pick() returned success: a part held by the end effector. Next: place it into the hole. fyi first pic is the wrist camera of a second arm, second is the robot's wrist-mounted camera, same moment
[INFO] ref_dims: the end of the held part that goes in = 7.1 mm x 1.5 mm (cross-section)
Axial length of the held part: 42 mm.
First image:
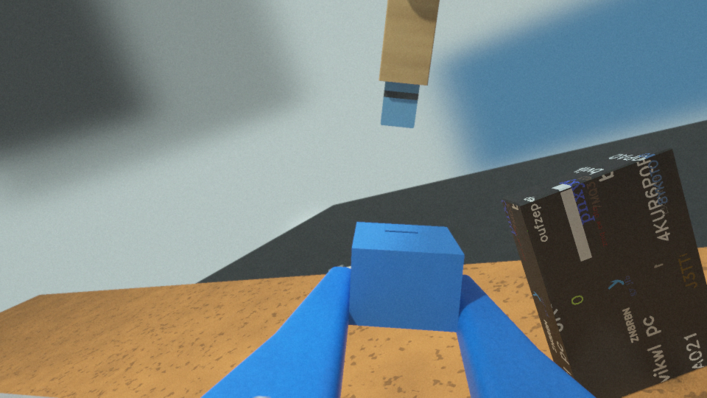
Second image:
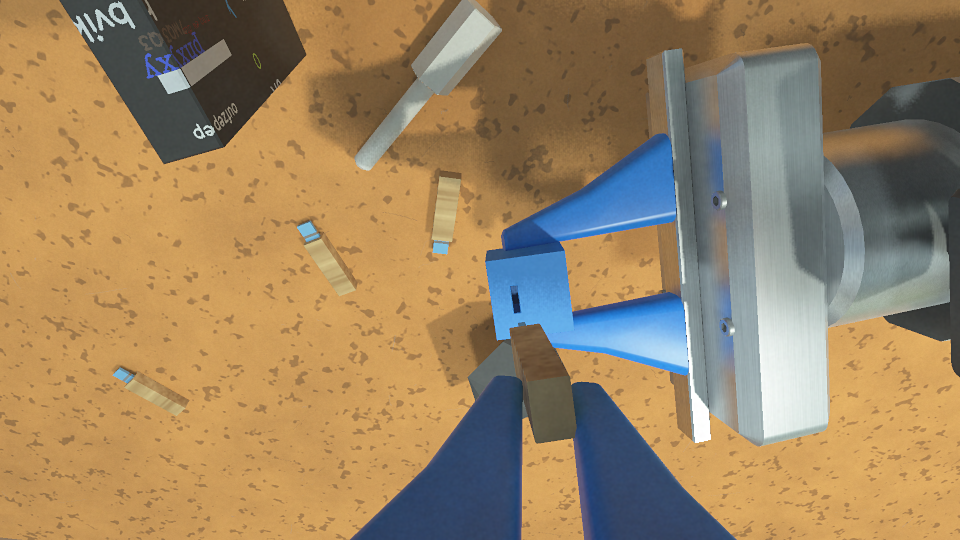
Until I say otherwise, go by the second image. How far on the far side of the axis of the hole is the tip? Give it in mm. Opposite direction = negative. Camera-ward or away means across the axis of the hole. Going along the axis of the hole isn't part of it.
2.5
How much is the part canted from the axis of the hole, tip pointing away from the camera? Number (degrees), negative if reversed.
4
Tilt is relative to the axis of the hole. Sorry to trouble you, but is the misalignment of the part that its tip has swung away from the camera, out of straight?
Yes
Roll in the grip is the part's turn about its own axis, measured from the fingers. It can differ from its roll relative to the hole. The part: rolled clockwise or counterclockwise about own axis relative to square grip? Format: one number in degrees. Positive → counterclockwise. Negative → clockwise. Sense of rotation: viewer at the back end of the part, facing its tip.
12
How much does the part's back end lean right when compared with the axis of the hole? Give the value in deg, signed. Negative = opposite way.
4
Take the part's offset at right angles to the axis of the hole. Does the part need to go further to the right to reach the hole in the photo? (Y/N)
N
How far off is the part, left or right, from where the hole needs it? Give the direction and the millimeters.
0.9 mm right
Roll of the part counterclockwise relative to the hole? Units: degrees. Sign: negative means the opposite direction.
0
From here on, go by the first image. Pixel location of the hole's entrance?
[401, 231]
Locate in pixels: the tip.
[396, 126]
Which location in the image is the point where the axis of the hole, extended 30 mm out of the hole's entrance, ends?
[411, 93]
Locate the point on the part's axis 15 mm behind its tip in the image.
[406, 51]
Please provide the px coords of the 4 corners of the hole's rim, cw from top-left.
[385, 229], [418, 231], [418, 233], [385, 231]
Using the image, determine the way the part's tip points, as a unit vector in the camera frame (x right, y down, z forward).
[-0.10, 0.96, 0.27]
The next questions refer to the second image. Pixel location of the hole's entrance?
[515, 299]
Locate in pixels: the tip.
[523, 337]
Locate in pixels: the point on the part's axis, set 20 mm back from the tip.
[534, 365]
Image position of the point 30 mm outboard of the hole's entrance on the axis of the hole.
[518, 337]
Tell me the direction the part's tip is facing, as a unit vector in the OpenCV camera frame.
[-0.02, -0.14, 0.99]
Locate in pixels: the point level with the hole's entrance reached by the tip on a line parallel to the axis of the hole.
[520, 308]
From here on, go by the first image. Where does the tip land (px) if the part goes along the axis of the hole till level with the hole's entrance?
[390, 231]
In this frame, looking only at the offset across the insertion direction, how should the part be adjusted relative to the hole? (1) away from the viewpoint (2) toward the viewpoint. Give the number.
1
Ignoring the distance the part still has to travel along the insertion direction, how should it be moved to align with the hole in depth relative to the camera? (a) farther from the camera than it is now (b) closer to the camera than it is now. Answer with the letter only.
a
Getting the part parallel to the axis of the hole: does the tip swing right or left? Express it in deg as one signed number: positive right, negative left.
4
